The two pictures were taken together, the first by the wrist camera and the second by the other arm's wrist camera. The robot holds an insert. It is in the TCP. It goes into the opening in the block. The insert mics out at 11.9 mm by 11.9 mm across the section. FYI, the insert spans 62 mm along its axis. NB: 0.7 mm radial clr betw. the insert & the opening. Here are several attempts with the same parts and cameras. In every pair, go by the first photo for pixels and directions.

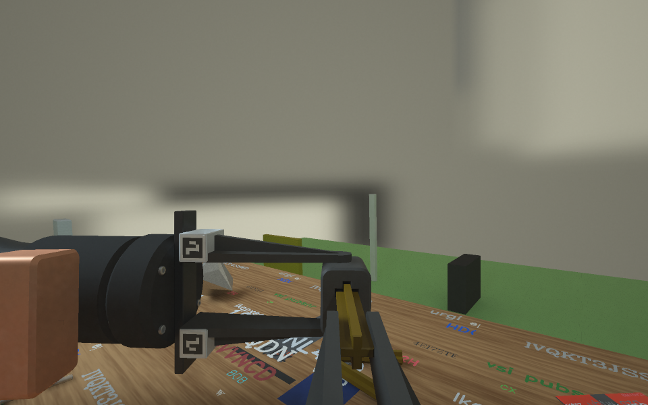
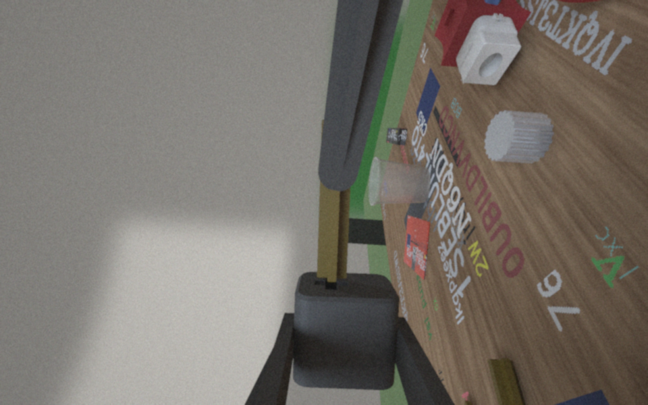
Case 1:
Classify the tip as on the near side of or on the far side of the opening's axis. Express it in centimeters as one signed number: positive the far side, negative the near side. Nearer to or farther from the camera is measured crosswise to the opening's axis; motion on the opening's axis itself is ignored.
0.00
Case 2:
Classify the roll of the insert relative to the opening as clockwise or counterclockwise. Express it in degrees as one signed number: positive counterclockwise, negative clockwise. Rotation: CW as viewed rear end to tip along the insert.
0
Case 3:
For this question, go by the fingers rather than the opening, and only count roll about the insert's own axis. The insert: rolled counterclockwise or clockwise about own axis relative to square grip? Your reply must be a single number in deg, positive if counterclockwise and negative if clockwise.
0
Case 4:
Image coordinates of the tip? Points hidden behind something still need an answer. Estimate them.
(347, 294)
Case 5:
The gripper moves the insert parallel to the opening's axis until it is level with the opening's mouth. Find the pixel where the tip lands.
(346, 293)

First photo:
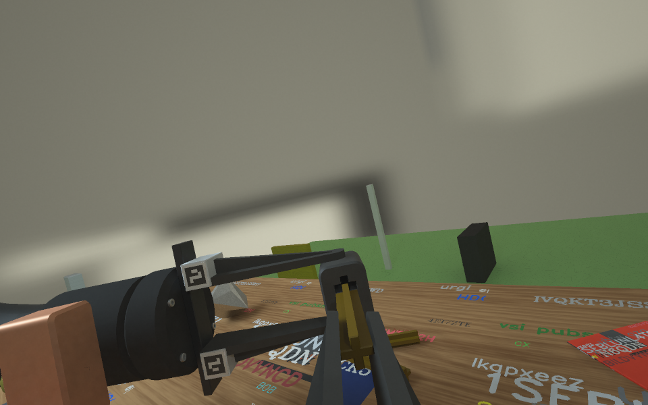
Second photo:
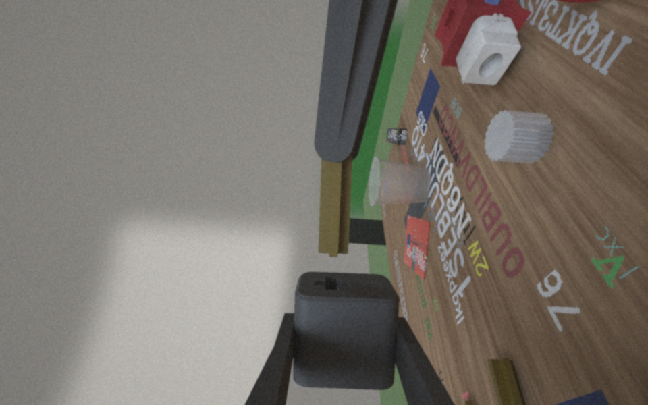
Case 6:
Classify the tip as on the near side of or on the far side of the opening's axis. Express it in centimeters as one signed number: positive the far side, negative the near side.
0.02
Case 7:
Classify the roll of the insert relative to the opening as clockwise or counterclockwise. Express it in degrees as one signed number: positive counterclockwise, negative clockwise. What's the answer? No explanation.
0
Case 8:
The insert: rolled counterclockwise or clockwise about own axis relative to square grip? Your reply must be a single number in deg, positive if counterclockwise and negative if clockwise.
12
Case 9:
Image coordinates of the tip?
(346, 294)
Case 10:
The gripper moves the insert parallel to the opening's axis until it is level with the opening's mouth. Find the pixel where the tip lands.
(345, 287)

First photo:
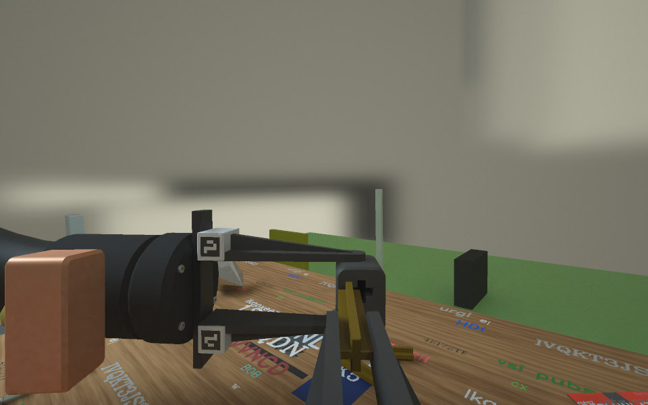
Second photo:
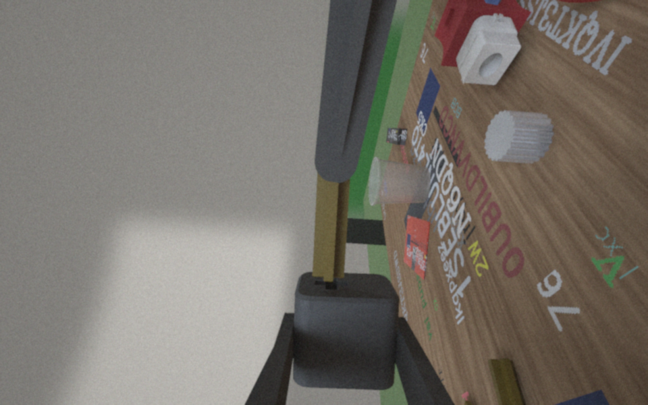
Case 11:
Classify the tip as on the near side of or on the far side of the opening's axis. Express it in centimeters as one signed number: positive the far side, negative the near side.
-0.31
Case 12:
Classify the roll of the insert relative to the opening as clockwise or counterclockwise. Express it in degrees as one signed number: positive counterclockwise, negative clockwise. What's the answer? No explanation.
0
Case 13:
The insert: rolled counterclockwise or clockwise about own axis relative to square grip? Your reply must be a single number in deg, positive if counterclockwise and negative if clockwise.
0
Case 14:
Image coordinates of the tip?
(348, 292)
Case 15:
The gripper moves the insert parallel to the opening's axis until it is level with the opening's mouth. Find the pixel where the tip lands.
(348, 289)
